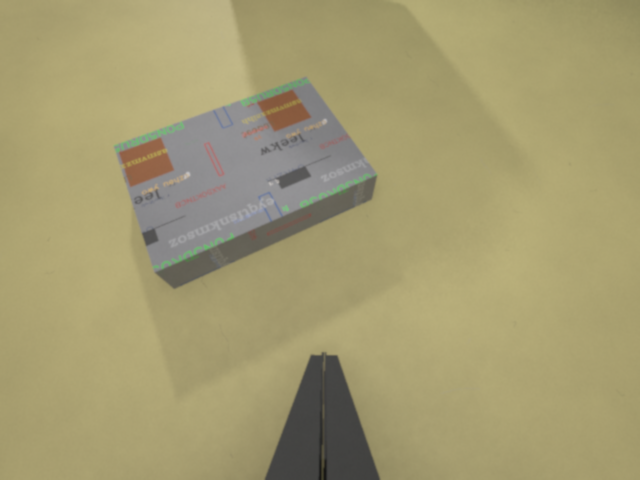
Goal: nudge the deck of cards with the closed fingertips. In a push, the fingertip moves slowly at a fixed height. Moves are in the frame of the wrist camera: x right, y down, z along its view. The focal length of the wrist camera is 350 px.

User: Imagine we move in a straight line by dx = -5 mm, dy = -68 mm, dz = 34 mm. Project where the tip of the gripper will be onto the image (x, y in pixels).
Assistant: (311, 180)

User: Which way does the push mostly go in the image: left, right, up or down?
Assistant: up

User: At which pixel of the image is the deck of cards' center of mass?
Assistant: (246, 173)

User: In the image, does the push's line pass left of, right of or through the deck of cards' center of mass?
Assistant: Right of it

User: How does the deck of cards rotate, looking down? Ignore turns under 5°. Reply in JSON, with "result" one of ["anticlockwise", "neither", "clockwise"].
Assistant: {"result": "anticlockwise"}

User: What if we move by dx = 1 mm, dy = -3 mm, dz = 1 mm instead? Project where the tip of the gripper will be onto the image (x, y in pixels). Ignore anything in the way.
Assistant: (326, 356)
